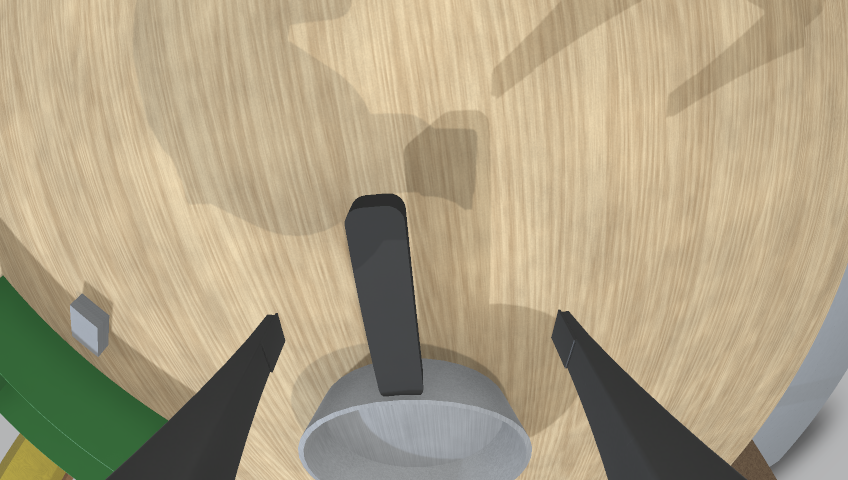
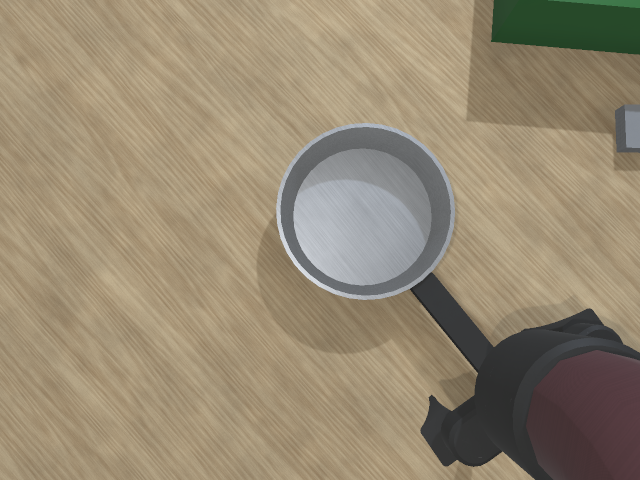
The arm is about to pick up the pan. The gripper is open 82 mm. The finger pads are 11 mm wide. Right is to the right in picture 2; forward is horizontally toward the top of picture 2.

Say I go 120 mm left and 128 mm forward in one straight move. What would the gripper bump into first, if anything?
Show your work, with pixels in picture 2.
Path of the gripper's tip: [480, 368] to [319, 198]
Height above the table: 74 mm to 74 mm
Nothing is in the way.
Answer: Nothing
